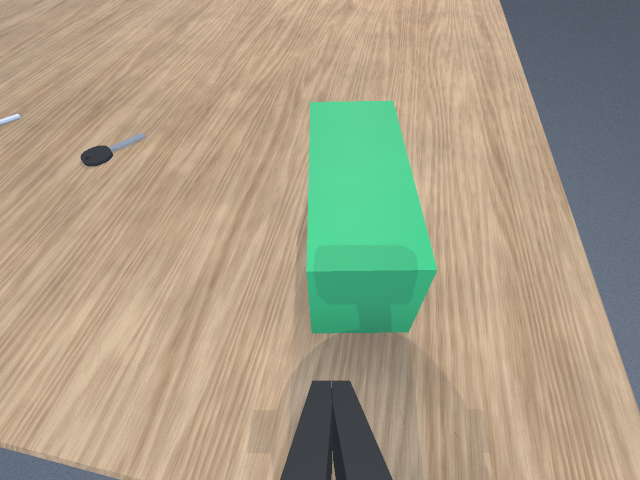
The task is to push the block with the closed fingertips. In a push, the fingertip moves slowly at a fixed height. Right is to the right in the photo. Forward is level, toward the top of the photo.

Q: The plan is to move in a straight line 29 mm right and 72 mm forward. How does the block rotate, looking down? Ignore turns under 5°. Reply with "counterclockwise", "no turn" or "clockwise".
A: counterclockwise

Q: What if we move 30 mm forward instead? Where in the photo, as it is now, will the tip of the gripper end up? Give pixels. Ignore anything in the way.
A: (329, 329)

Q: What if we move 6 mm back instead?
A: (332, 424)

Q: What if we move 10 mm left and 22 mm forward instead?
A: (304, 347)

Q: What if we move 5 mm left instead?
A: (317, 405)

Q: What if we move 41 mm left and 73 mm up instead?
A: (133, 319)
